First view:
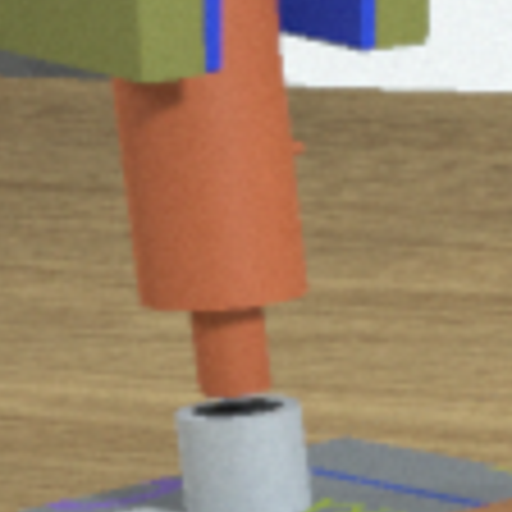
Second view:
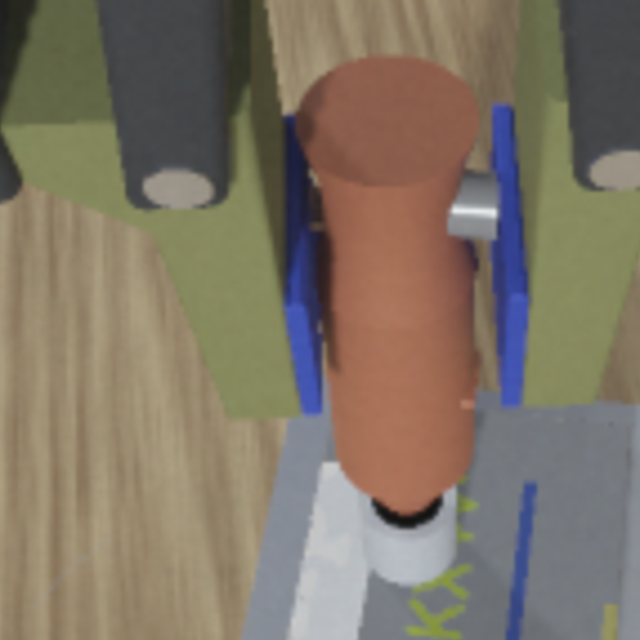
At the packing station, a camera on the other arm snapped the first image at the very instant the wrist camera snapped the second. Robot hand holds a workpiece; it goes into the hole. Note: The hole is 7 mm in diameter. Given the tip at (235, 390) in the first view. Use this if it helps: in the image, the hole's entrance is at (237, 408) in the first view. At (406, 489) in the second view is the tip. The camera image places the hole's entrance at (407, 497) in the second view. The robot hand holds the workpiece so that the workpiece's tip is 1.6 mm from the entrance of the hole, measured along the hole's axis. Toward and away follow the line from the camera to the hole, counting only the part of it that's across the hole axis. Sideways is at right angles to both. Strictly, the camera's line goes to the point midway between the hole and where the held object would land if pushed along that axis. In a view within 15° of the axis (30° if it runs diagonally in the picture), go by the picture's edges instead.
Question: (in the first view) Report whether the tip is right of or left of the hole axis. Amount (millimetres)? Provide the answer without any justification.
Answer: 0.0 mm
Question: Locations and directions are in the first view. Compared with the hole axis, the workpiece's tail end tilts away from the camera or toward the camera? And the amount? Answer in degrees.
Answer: 0 deg
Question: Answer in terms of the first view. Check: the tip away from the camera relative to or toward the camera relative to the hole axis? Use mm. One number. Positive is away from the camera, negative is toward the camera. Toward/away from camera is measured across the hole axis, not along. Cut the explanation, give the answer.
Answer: 0.0
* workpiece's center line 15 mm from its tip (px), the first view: (216, 226)
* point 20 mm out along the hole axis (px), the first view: (212, 189)
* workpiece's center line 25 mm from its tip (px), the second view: (399, 349)
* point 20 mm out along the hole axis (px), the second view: (401, 389)
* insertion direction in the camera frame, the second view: [0.01, 0.58, 0.81]
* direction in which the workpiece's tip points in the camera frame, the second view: [0.01, 0.58, 0.81]
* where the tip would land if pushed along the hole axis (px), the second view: (407, 497)
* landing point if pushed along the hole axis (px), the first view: (237, 408)
